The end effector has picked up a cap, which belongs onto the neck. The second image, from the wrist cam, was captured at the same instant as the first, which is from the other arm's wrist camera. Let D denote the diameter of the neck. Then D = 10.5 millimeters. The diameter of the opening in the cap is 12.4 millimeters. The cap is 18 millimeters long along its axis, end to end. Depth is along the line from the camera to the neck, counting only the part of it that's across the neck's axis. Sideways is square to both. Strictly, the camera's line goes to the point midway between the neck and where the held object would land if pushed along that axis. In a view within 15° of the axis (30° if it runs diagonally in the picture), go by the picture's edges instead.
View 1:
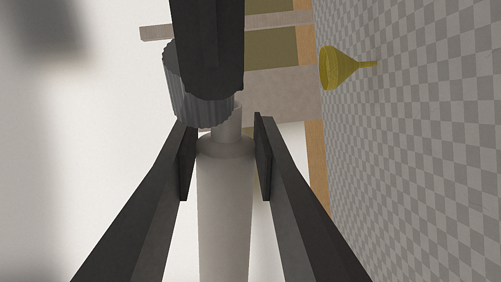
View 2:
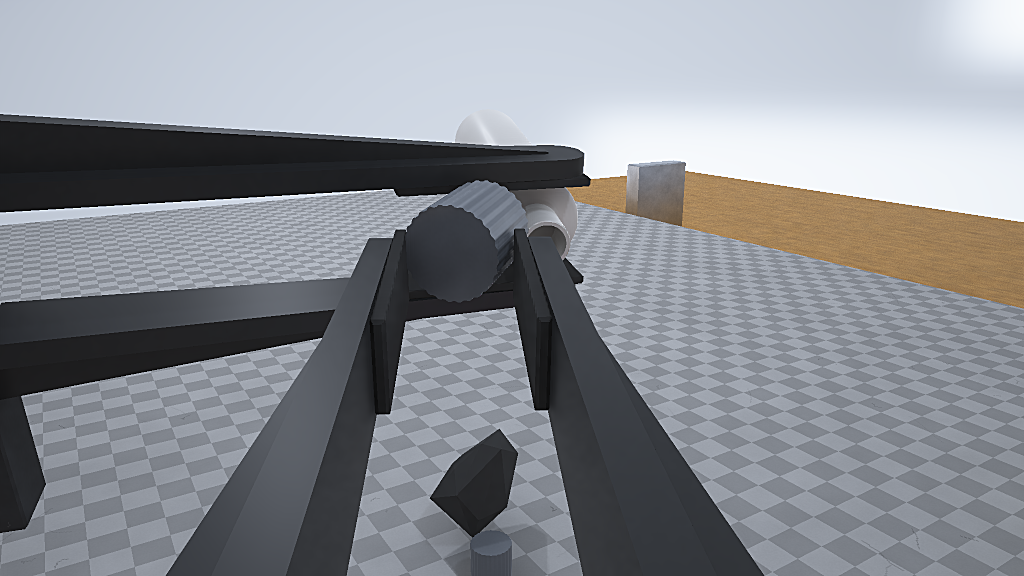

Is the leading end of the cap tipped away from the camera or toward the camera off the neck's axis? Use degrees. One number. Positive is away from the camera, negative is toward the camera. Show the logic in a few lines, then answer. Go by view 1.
If it were straight, the cap would be seen about 68° from end-on
It's seen about 42° from end-on
Its back end leans 68 - 42 = 26° toward the camera, so its leading end points away from the camera
=> 26

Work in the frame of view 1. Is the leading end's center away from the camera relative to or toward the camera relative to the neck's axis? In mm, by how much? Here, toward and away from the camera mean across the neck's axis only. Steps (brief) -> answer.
View 1: leading end at (203, 104), neck at (226, 104)
View 2: leading end at (485, 225), neck at (545, 245)
Let g be the gap along the axis, d the offset away from view 1's camera, and s the offset to the right in view 1
s ≈ -6.9 mm
In view 1 it looks -0.2 mm out along the axis: 0.93 g + 0.38 d + 0.01 s = -0.2
In view 2 it looks -8.3 mm across the axis (right is positive): 0.88 d - 0.48 s = -8.3
Solving: g = 5.3 mm, d = -13.2 mm
=> Toward, 13.2 mm

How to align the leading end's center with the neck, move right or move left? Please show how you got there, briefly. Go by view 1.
Leading end at (203, 104), neck at (226, 104)
Gap along the axis ≈ 5.2 mm
Pushed straight on, it lands at (203, 121)
Its miss has a component of 22.4 px left
Scale that way ≈ 3.24 px/mm
Offset = 22.4 / 3.24 = 6.9 mm
=> Right
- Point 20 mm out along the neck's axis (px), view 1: (227, 42)
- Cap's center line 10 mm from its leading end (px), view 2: (467, 240)
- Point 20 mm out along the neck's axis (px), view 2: (568, 283)
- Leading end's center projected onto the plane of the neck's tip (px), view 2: (481, 216)

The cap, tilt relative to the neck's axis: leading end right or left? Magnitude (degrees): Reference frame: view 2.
Right, 23°
